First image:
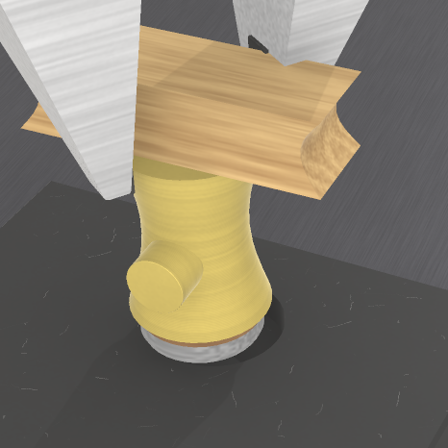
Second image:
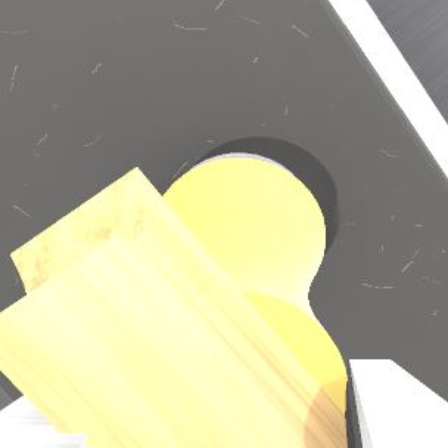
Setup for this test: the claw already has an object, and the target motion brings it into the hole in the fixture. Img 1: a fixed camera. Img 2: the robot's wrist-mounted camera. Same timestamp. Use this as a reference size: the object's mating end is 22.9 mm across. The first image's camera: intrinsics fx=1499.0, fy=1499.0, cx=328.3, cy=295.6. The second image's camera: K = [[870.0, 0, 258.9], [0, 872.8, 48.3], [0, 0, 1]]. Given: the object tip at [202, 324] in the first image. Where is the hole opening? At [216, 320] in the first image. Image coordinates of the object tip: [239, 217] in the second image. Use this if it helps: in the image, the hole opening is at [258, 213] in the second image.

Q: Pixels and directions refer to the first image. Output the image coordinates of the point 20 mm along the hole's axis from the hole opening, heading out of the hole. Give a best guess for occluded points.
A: [210, 233]

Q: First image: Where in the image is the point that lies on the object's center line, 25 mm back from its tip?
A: [194, 213]

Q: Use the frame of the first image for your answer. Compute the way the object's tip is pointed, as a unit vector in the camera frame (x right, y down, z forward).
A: [0.00, 0.78, 0.62]

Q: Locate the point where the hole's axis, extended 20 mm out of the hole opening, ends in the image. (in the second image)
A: [258, 283]

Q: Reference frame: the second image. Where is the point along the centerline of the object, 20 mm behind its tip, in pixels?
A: [236, 289]

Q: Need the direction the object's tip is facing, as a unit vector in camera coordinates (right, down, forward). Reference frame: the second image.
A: [0.00, -0.29, 0.96]

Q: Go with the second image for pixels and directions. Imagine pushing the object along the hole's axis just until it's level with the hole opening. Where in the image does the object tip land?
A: [239, 215]

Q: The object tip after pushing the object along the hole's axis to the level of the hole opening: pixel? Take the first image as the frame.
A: [203, 327]

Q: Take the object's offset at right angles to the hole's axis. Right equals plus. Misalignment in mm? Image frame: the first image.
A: -2.5 mm

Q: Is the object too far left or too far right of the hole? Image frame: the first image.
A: left
